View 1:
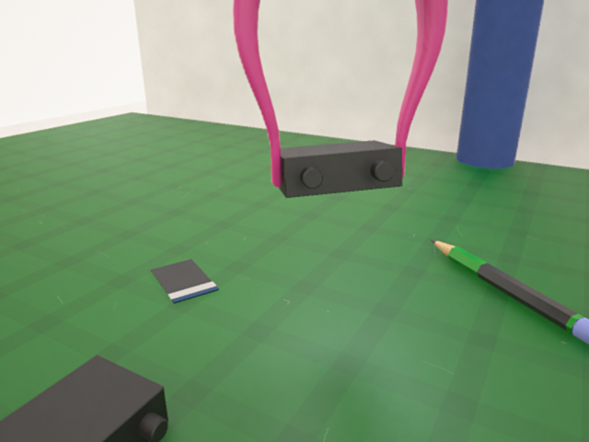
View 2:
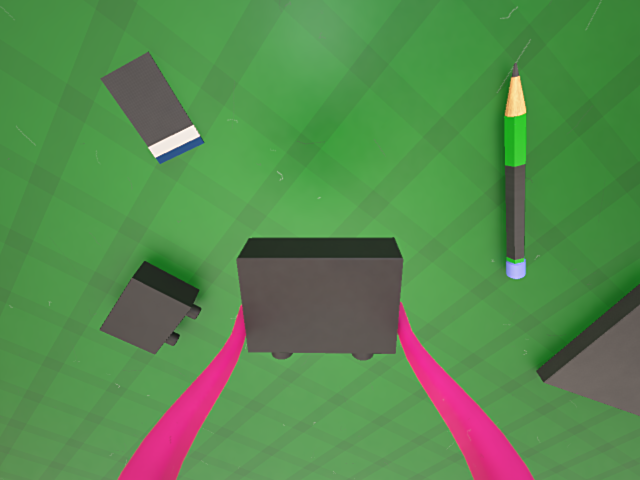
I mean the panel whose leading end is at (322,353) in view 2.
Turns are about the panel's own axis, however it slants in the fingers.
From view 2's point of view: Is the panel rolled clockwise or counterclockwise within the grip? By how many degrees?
Clockwise, 3°
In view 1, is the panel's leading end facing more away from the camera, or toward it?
Toward
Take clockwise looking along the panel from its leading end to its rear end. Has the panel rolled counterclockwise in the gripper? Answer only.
Yes
